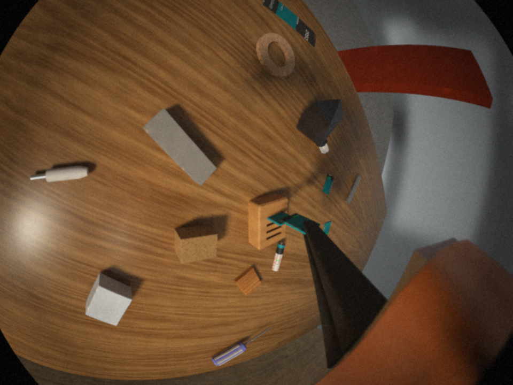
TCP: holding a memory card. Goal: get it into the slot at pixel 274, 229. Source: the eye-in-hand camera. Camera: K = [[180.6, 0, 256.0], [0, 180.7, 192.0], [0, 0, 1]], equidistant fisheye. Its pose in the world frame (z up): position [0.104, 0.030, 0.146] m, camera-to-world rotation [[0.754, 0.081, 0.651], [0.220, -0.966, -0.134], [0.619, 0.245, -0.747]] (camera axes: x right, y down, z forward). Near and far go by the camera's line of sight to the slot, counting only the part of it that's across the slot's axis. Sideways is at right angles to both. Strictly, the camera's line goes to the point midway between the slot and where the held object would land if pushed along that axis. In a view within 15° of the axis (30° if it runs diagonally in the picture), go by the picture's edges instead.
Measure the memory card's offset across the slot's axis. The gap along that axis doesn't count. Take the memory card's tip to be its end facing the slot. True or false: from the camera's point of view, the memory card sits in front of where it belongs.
True

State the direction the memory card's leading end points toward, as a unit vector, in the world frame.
[-0.01, 0.03, -1.00]

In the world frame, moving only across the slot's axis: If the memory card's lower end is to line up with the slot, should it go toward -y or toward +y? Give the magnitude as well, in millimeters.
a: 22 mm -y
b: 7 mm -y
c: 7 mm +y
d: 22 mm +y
a

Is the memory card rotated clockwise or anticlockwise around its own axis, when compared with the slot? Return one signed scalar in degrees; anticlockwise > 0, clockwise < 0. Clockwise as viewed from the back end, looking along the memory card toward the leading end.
0

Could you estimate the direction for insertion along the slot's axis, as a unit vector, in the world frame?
[0.00, 0.00, -1.00]

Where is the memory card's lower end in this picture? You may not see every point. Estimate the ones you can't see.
[287, 216]

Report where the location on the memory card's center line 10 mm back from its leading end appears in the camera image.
[295, 220]

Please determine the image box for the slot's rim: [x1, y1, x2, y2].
[266, 224, 282, 233]

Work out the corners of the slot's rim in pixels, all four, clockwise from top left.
[266, 231], [282, 224], [282, 226], [266, 233]

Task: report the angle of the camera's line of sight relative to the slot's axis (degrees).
52°

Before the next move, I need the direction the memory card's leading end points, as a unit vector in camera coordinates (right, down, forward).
[-0.62, -0.28, 0.74]

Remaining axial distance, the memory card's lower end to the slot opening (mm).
18 mm

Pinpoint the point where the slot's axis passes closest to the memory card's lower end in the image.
[286, 235]

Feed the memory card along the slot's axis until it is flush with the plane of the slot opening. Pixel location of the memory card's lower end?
[275, 211]
